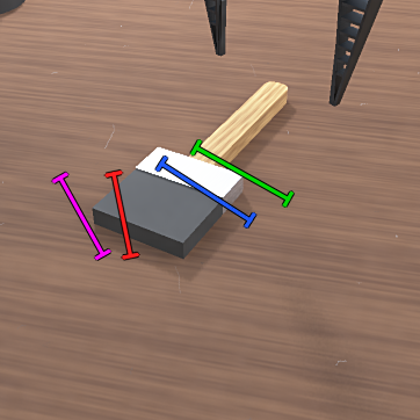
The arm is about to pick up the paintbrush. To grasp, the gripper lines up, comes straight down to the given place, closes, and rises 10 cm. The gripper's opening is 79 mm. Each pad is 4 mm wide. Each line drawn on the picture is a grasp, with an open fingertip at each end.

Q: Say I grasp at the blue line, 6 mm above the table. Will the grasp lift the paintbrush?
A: No.
